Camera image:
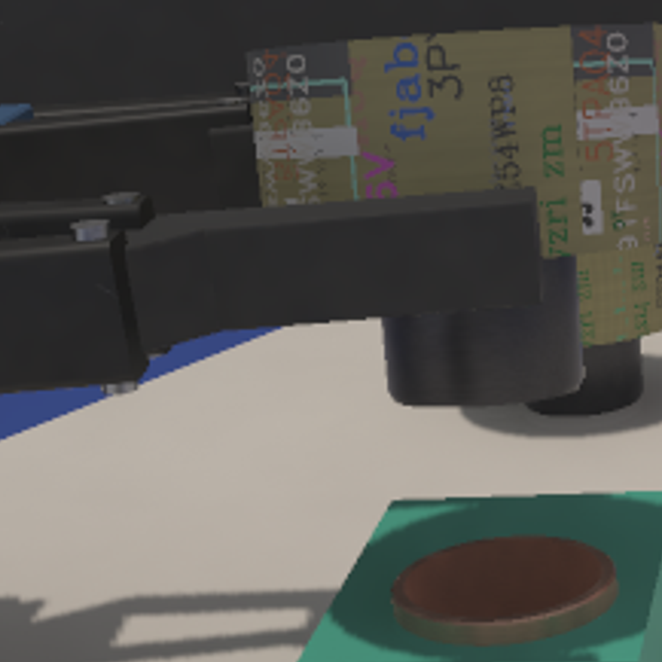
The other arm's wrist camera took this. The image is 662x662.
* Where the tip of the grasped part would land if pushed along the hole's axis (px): [504, 560]

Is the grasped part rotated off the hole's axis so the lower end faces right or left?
Left

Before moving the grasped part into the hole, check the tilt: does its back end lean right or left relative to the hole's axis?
Right

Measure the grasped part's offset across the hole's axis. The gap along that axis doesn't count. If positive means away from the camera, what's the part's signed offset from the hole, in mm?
+6.3 mm

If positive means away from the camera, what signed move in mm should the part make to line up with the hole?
-6.3 mm
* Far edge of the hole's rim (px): [499, 540]
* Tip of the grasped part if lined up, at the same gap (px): [484, 406]
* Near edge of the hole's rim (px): [507, 616]

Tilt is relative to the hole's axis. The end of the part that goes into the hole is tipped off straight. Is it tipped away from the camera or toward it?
toward

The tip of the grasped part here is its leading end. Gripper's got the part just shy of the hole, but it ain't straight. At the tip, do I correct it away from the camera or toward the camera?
Away
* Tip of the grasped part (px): [486, 392]
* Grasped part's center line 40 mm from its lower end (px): [464, 103]
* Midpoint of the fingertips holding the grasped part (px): [552, 187]
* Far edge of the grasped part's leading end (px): [484, 380]
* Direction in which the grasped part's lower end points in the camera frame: [0.06, 0.96, 0.29]
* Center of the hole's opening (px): [503, 576]
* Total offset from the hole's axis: 6.3 mm
